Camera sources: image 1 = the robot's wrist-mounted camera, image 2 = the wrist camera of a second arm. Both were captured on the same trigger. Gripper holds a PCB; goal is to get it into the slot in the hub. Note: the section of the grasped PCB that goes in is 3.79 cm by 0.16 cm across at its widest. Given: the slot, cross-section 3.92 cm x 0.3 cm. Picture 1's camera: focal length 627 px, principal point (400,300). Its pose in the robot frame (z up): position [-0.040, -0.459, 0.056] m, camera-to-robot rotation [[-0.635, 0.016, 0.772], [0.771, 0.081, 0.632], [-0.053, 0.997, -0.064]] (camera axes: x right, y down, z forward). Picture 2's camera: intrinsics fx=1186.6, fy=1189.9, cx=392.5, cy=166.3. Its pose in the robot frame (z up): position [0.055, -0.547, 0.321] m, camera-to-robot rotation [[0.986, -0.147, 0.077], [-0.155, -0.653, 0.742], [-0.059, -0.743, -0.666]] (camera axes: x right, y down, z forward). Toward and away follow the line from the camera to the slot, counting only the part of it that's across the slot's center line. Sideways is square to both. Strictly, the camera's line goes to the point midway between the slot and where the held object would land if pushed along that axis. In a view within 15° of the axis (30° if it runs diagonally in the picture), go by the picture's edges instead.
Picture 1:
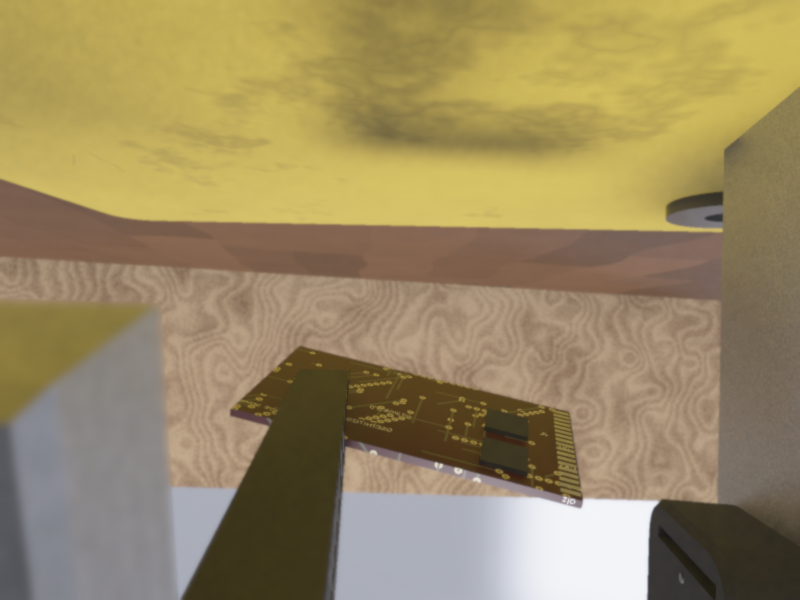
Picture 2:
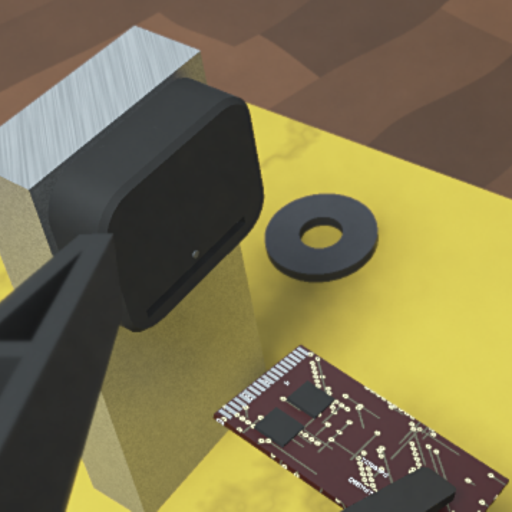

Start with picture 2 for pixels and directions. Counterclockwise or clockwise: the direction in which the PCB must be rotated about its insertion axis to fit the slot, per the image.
counterclockwise

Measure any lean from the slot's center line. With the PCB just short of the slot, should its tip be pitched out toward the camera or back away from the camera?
Back away from the camera

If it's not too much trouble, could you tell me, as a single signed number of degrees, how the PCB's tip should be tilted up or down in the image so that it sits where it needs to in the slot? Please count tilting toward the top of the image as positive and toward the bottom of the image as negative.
-6°

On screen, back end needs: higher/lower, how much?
Higher, 6°

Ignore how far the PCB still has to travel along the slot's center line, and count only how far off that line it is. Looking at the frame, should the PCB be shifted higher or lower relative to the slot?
Higher

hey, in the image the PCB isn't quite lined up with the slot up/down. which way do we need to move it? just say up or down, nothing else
up

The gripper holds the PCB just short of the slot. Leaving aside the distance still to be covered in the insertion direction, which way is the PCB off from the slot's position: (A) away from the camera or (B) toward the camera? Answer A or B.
A

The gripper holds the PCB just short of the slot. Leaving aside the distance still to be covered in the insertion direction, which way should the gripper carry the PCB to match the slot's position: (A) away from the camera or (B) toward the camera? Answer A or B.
B
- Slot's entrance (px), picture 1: (682,557)
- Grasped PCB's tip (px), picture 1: (575,453)
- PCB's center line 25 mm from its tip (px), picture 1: (455,423)
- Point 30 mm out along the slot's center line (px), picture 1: (537,543)
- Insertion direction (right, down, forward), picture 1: [0.99, 0.04, -0.15]
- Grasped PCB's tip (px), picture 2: (258,379)
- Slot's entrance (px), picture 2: (198,265)
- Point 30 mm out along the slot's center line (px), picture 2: (289,309)
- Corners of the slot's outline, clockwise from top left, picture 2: (146,310), (244,215), (245,223), (148,318)
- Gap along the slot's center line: 24 mm
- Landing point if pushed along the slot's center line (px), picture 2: (188,342)
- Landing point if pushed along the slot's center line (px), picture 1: (699,463)

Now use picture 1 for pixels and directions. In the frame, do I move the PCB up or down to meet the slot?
down

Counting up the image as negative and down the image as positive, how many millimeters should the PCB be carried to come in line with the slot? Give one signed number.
+19 mm
